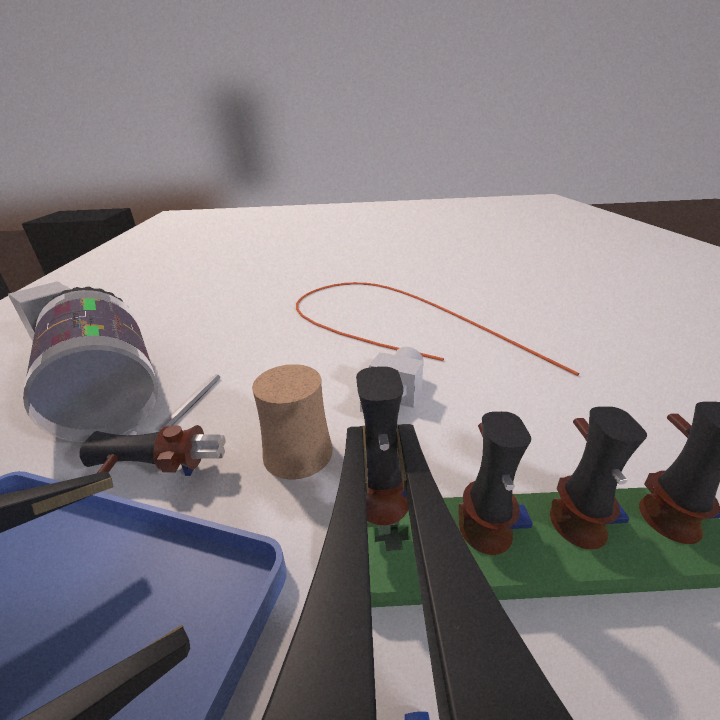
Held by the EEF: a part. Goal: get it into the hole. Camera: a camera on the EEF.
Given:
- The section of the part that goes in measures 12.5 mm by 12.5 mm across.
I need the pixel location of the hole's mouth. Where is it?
(392, 533)

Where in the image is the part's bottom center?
(382, 521)

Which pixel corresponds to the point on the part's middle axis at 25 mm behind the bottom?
(381, 477)

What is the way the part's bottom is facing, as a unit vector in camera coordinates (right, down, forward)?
[0.04, 0.85, 0.52]

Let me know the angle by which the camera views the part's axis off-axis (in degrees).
36 deg

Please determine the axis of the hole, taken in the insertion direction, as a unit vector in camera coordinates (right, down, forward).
[0.03, 0.86, 0.52]

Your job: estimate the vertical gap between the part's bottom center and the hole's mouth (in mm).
8.0 mm

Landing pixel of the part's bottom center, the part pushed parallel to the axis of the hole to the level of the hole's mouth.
(382, 533)

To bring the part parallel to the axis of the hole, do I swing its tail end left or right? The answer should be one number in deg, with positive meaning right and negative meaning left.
1

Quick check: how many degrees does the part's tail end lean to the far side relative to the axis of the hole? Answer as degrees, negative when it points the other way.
0

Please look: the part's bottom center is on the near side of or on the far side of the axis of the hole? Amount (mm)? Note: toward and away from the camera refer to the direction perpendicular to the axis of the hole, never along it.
near side, 0.4 mm

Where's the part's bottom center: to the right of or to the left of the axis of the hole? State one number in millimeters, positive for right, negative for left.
-3.7

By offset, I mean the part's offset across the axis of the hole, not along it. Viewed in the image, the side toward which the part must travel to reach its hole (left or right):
Right
